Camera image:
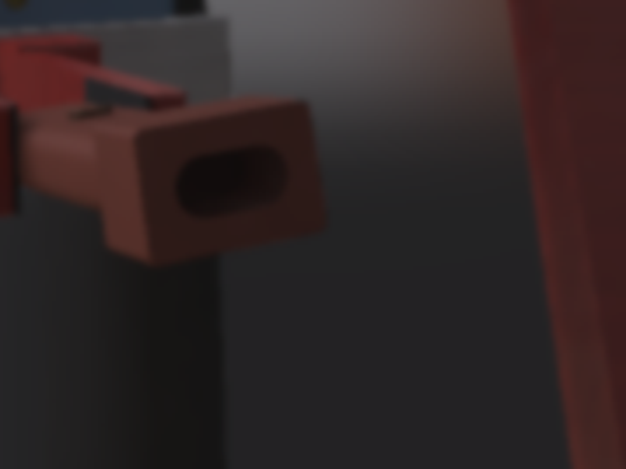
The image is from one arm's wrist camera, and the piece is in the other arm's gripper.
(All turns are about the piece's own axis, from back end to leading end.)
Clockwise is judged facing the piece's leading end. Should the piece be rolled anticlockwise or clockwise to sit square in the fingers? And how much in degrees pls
clockwise, 5°
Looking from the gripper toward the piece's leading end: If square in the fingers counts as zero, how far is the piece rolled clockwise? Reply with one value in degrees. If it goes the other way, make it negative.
5
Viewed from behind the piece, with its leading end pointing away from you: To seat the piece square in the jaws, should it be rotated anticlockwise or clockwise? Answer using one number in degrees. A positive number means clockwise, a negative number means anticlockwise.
-5
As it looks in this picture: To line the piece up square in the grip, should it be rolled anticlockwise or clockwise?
clockwise
